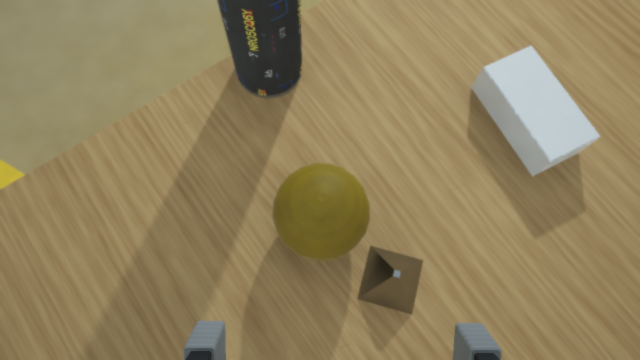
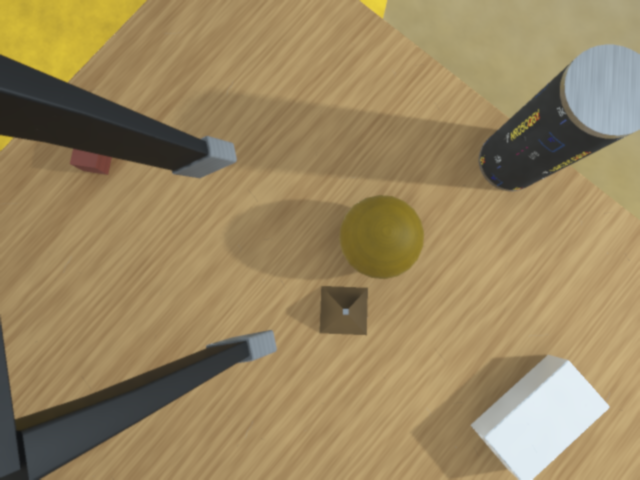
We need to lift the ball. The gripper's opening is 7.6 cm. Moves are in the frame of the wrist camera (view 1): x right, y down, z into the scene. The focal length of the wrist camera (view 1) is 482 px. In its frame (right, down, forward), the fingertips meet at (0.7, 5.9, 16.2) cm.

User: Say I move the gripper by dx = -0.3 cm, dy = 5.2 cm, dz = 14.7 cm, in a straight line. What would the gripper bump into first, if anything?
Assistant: Nothing

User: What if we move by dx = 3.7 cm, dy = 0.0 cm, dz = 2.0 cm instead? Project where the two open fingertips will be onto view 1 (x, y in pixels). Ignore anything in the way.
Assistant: (334, 334) and (534, 335)

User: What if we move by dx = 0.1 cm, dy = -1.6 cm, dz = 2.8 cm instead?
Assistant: (243, 289) and (436, 290)

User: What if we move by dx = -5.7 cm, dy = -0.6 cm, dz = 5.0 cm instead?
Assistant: (118, 300) and (291, 301)

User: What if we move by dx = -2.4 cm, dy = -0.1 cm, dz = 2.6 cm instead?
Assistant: (178, 328) and (373, 330)
